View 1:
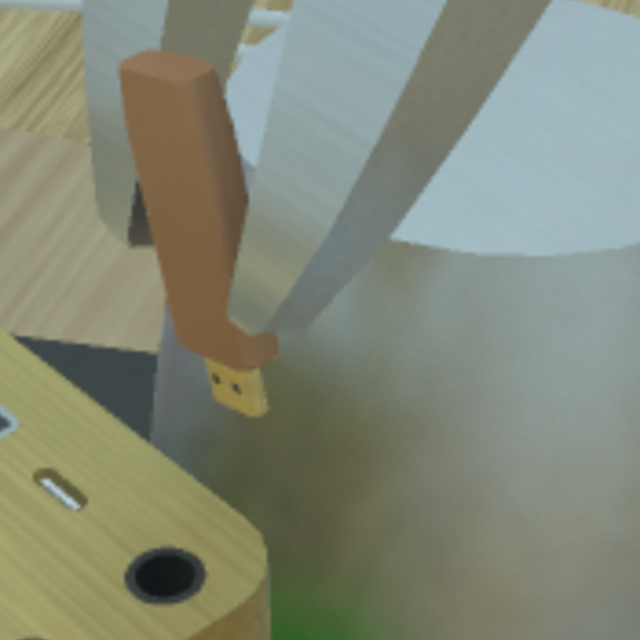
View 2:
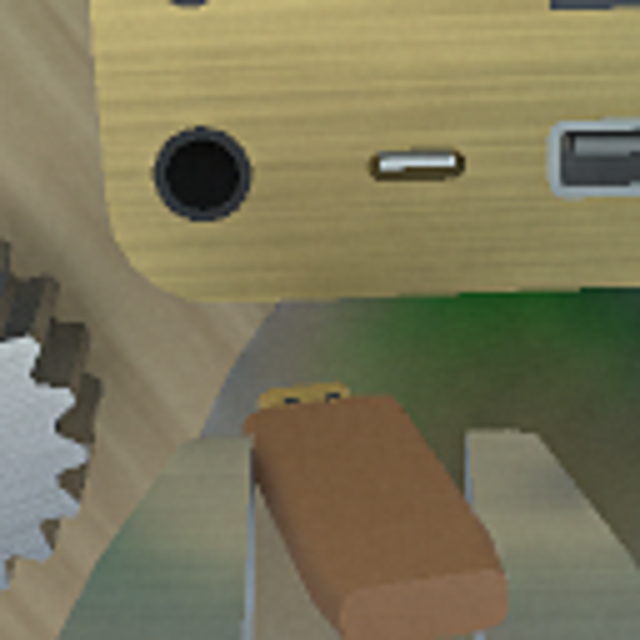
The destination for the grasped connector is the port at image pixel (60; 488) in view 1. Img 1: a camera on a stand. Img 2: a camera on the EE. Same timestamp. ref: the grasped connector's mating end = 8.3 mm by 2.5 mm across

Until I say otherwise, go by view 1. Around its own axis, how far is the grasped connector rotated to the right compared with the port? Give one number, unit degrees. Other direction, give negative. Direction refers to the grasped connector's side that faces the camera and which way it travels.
-1
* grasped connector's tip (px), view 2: [303, 397]

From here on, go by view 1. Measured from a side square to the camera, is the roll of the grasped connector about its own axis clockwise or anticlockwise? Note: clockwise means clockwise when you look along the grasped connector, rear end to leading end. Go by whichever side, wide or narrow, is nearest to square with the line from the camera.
anticlockwise
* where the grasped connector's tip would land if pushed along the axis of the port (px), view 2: [304, 360]
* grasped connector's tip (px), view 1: [241, 405]
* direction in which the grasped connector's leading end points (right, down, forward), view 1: [0.21, 0.77, 0.60]

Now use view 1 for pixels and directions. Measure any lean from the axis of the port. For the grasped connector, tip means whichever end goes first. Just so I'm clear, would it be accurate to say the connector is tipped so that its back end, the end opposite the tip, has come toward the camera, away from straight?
No

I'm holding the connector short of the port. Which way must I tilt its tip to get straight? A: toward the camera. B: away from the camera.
B
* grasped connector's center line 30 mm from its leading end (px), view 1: [183, 145]

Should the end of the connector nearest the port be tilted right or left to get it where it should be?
left

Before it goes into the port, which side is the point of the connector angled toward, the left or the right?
It's angled toward the right.

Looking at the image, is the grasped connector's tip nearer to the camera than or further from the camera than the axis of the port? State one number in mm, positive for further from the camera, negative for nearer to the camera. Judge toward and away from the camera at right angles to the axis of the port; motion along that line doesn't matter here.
1.4
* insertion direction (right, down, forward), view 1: [0.06, 0.66, 0.75]
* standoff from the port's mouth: 8.3 mm
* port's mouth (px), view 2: [416, 165]
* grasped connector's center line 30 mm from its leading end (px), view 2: [394, 555]

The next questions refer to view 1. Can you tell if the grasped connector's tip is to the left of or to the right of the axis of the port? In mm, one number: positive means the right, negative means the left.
21.0
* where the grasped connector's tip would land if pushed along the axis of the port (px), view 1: [243, 462]
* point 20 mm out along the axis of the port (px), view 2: [426, 239]

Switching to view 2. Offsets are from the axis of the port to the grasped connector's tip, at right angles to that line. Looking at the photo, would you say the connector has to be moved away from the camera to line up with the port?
No
